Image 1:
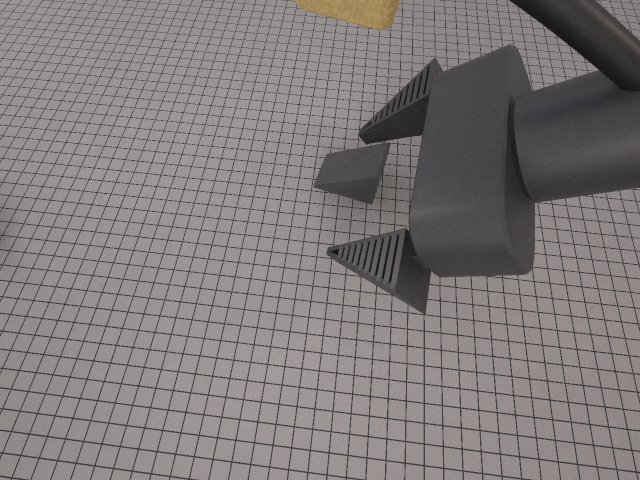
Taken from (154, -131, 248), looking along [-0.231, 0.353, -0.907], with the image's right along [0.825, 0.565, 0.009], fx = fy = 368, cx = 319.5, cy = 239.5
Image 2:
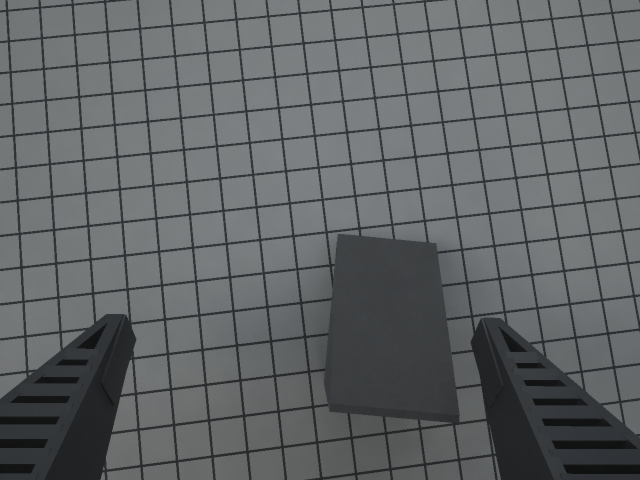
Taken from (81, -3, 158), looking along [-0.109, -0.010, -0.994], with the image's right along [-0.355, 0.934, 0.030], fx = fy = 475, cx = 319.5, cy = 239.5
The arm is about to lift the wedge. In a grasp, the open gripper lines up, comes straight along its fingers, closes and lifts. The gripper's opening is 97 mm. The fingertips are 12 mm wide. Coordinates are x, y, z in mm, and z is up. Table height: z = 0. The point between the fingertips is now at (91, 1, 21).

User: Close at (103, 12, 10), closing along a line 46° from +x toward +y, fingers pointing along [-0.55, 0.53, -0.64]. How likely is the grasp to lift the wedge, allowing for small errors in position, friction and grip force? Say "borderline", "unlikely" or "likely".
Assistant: unlikely
